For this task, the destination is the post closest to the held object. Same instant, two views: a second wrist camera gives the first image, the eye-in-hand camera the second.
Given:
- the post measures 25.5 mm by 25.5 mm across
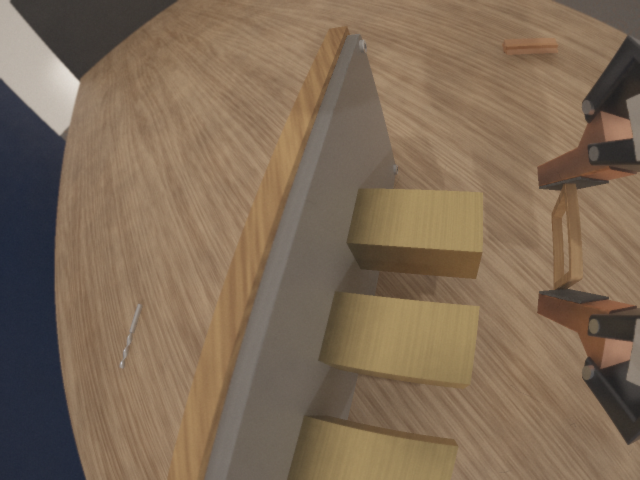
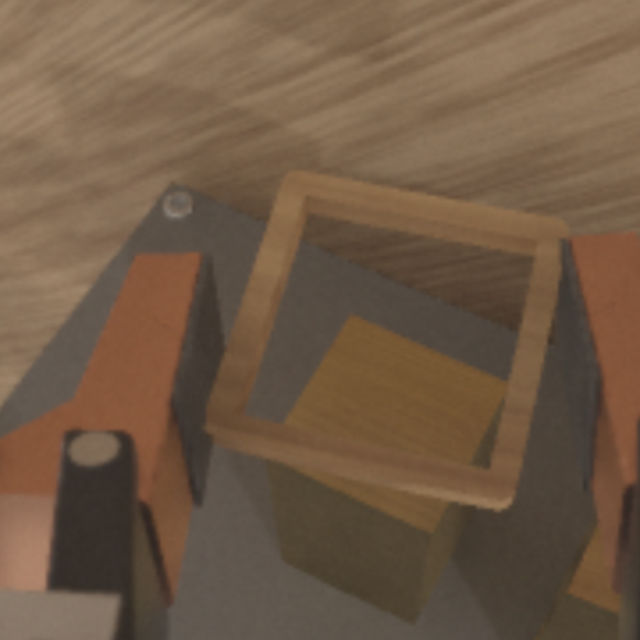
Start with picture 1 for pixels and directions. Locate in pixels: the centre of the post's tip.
(480, 237)
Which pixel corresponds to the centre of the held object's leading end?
(560, 241)
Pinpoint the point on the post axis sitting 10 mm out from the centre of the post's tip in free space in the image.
(504, 238)
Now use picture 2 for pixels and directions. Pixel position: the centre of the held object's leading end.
(393, 340)
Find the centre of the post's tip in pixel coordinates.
(389, 419)
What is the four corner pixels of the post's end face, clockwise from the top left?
(351, 313), (510, 383), (432, 534), (264, 454)
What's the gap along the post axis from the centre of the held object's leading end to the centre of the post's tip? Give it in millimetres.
32.8 mm
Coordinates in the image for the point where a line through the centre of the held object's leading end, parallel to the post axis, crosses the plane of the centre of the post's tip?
(386, 449)
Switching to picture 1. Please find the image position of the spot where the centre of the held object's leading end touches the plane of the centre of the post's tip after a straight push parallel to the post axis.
(481, 235)
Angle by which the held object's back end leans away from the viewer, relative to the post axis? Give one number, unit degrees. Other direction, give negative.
-6
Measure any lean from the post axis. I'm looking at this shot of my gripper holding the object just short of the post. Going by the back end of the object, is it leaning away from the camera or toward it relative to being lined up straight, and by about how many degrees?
Toward the camera, 6°
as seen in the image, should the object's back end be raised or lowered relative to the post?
it should be lowered.
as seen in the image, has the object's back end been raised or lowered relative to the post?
it's been raised.
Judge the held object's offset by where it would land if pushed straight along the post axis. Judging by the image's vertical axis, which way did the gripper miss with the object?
Up
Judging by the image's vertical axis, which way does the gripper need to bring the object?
Down
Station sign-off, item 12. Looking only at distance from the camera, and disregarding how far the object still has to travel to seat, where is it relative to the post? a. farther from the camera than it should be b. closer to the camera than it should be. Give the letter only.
b
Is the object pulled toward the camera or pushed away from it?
pulled
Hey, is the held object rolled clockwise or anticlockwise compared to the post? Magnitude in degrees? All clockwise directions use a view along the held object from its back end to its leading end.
Anticlockwise, 13 degrees
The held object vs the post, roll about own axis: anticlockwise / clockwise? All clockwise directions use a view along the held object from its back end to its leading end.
Anticlockwise
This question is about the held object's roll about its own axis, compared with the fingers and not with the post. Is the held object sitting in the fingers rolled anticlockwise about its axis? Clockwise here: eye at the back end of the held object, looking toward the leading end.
No
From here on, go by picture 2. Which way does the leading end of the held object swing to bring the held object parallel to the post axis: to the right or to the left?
Left
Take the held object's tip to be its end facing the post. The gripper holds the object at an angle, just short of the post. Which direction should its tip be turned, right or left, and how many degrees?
Left, 3 degrees
